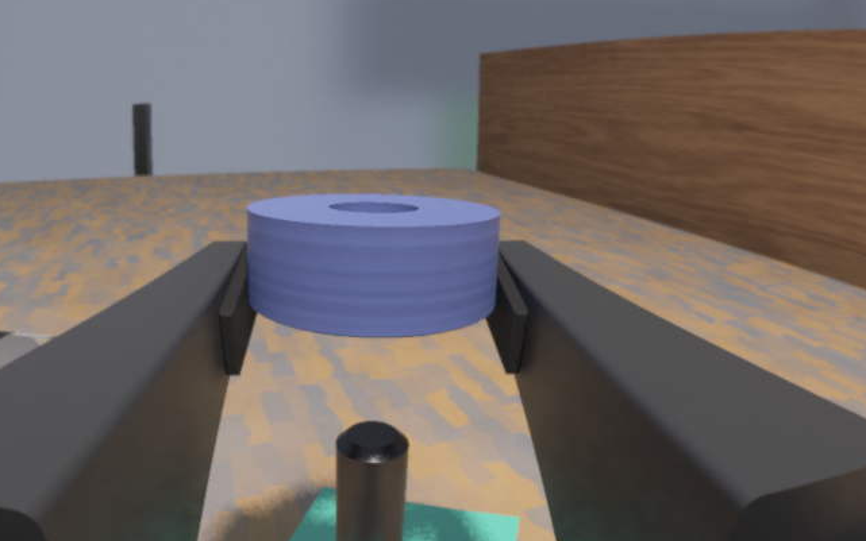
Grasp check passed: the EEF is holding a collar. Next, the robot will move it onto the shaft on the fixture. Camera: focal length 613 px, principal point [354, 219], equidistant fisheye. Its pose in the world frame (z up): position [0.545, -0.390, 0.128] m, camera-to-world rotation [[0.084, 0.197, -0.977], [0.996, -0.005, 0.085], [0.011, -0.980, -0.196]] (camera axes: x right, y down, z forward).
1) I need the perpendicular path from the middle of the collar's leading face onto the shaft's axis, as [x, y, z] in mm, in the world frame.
[-0.1, 0.8, 0.0]

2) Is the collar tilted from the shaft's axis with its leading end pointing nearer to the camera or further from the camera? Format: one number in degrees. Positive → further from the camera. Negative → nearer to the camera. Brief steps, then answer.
Leading end at [371, 298]
10 mm back along its center line: [373, 238]
If it were straight, that would be at [372, 239]
The difference has a component of 0.8 px further from the camera
At about 1.41 px/mm, that's 0.8 / 1.41 = 0.6 mm
Its rear end leans asin(0.6 / 10) = 3° that way, so its leading end points nearer to the camera
=> -3

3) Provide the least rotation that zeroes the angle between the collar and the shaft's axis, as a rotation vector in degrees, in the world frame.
[1, 3, 0]

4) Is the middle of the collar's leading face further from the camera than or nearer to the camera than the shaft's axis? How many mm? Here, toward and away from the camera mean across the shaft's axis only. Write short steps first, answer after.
Leading end at [371, 298], shaft at [372, 433]
Gap along the axis ≈ 26.1 mm
Pushed straight on, it lands at [368, 434]
Its miss has a component of 0.6 px nearer to the camera
Scale that way ≈ 2.83 px/mm
Offset = 0.6 / 2.83 = 0.2 mm
=> 0.2 mm nearer
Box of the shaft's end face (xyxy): [346, 420, 398, 447]
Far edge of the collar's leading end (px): [372, 271]
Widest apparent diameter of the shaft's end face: 52 px
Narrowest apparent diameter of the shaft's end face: 26 px
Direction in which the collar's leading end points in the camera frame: [-0.02, 0.99, 0.14]
